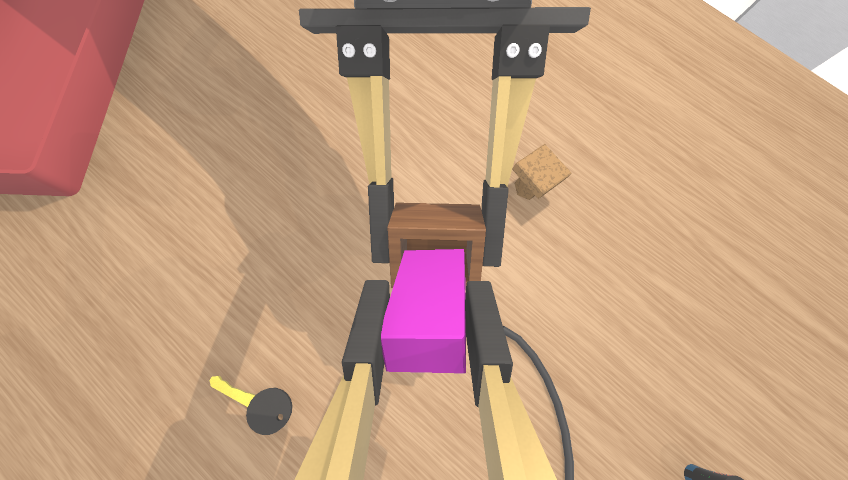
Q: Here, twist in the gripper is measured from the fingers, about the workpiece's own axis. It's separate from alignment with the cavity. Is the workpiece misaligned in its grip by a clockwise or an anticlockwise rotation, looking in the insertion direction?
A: Anticlockwise

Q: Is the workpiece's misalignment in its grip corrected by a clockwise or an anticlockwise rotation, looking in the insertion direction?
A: Clockwise

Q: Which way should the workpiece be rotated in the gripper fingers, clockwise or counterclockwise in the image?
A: Clockwise

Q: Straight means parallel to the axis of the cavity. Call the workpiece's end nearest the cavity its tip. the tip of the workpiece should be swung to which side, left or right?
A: left

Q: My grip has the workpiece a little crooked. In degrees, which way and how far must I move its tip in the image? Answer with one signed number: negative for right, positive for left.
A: 3°

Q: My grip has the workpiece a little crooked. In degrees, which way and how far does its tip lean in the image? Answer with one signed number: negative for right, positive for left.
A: -3°

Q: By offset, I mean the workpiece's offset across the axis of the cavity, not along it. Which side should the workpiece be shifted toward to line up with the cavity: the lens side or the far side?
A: the far side

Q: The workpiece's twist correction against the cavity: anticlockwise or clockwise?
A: The twist correction is clockwise.
